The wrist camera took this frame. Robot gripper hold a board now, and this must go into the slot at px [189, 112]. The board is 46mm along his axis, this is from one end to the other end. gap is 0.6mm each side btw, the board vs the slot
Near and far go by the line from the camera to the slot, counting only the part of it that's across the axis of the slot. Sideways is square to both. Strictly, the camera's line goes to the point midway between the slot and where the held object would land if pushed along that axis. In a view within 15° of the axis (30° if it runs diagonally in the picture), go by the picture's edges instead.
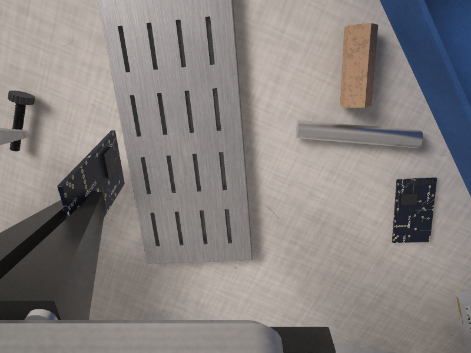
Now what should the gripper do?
Tilt the board's rear end 11 degrees up in the image, pivoting on its leading end. Roll it 5 degrees counterclockwise, as seen from its rear end. Shift the board 0.10 cm up in the image and 1.87 cm toward the camera. Then slide it straight in.
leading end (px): [118, 157]
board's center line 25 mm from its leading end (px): [96, 187]
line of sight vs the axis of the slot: 14 degrees
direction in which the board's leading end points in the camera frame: [0.00, -0.46, 0.89]
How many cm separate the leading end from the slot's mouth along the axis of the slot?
Hard to tell when looking along the axis: about 6.30 to 8.50 cm. A look from the side would help.
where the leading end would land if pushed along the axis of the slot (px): [165, 128]
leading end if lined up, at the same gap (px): [153, 133]
